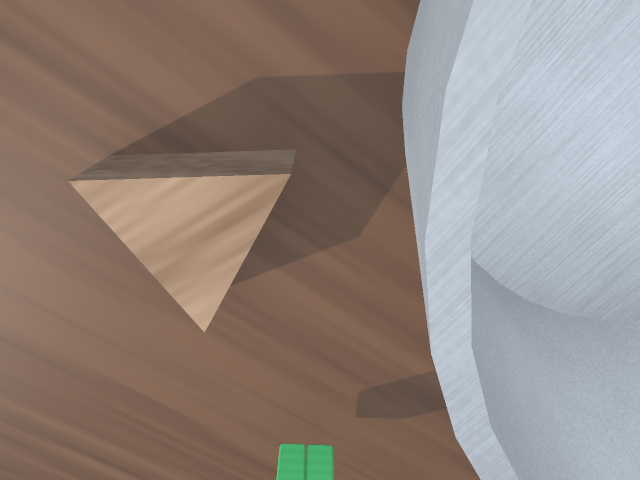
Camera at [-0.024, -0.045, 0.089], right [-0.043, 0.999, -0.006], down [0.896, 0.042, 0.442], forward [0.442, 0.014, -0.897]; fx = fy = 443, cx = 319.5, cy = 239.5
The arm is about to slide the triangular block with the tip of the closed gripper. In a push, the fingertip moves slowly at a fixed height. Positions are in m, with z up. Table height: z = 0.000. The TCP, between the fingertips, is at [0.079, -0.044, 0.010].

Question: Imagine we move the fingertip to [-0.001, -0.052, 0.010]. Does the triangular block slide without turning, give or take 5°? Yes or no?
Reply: No

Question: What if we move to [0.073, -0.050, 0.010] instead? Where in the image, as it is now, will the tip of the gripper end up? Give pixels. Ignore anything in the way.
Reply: [285, 441]

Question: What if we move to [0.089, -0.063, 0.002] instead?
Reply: [243, 453]
